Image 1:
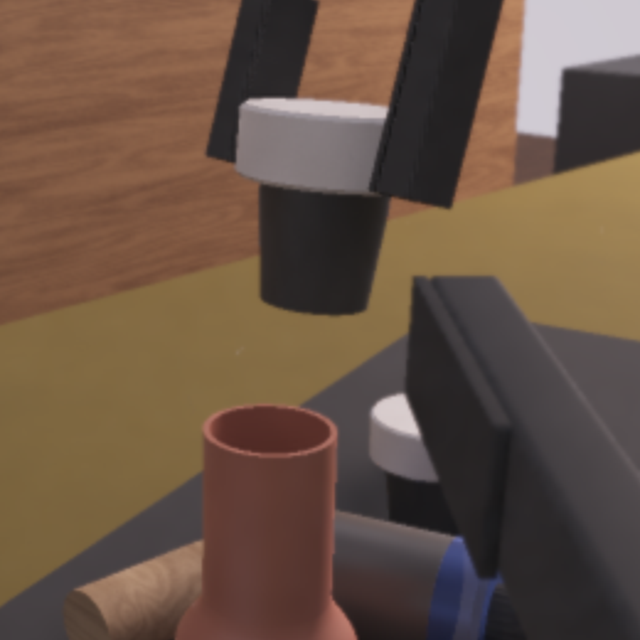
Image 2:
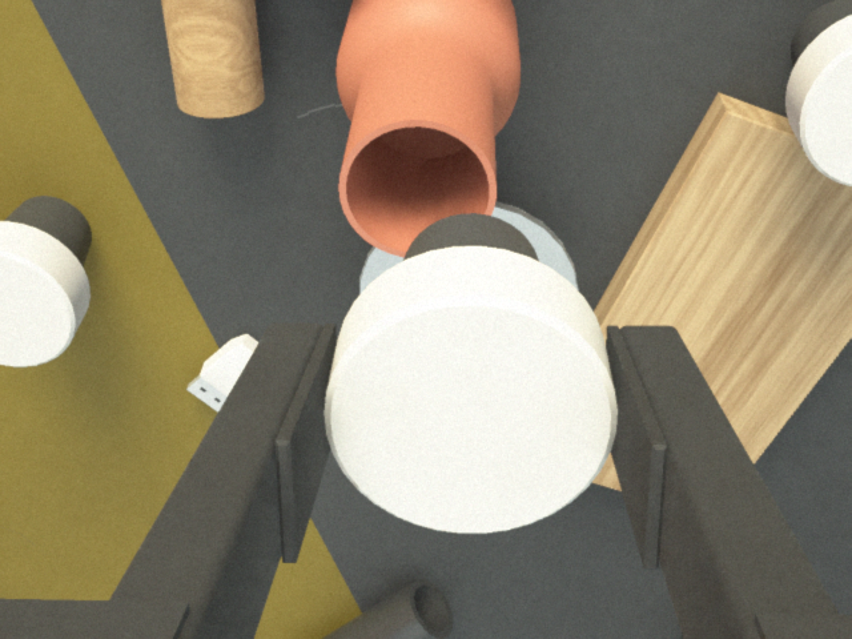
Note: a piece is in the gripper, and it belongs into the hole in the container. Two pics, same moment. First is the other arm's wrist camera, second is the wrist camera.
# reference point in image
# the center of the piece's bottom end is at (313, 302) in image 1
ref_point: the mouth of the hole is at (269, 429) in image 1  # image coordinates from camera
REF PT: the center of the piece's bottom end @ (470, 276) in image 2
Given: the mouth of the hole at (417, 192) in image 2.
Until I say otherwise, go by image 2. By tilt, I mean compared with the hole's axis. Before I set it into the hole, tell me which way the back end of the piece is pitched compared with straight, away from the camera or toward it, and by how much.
Toward the camera by 5.8°
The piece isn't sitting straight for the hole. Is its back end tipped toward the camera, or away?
Toward
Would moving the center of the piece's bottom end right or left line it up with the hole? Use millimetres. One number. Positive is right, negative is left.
-10.7
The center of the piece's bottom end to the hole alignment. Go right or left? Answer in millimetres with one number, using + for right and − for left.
-10.7
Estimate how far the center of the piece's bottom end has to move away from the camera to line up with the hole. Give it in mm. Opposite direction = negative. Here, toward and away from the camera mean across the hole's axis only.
+2.9
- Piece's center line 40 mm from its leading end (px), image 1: (331, 124)
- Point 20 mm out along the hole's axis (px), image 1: (271, 349)
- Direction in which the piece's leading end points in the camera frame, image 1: [-0.07, 0.97, 0.21]
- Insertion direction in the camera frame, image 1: [0.01, 0.96, 0.27]
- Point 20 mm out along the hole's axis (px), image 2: (412, 245)
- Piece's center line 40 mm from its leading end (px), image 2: (470, 411)
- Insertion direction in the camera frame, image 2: [0.04, -0.59, 0.81]
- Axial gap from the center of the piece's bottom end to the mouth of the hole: 33.7 mm
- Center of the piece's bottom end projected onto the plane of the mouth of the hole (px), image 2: (471, 182)
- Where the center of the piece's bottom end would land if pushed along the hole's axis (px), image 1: (309, 440)
